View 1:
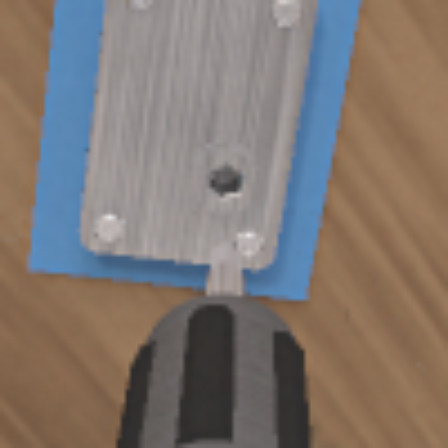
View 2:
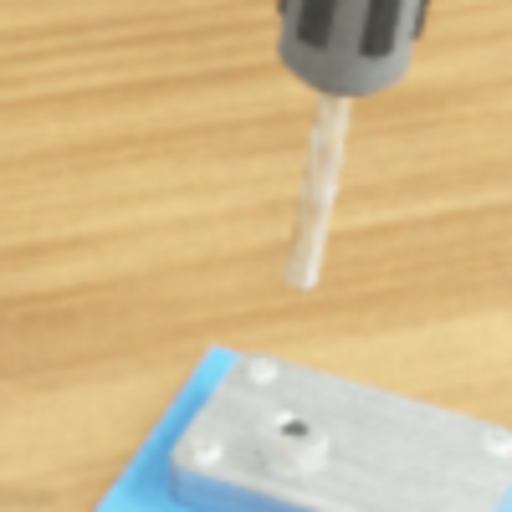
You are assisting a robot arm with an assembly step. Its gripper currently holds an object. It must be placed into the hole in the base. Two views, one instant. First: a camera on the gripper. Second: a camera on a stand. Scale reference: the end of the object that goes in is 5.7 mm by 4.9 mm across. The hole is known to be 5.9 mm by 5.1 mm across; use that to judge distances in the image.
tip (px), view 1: (226, 257)
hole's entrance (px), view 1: (225, 182)
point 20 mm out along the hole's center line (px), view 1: (232, 222)
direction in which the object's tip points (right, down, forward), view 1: [0.07, -0.51, 0.86]
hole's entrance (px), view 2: (294, 425)
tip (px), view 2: (299, 281)
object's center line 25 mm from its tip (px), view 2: (322, 159)
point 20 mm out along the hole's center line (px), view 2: (304, 337)
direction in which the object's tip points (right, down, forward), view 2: [-0.06, 0.81, 0.58]
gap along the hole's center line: 30.5 mm
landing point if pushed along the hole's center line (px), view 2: (284, 417)
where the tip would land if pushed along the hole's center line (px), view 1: (216, 193)
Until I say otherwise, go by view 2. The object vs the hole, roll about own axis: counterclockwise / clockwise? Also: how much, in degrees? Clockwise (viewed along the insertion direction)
Unclear from this view: probably between 10° clockwise and 26° counterclockwise. I'd look again from closer, or from another side.
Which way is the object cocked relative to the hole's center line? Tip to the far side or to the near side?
near side
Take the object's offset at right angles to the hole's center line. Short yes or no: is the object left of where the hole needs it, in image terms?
Yes
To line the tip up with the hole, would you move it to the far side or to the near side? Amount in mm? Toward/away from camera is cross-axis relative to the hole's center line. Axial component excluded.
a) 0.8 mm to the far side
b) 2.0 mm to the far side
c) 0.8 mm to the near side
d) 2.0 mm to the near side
d
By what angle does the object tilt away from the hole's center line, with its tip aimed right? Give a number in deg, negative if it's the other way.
-4
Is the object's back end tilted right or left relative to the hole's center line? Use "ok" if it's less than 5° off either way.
ok
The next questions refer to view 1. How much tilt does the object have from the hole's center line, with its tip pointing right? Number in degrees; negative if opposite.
+4
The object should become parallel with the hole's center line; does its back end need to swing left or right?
right
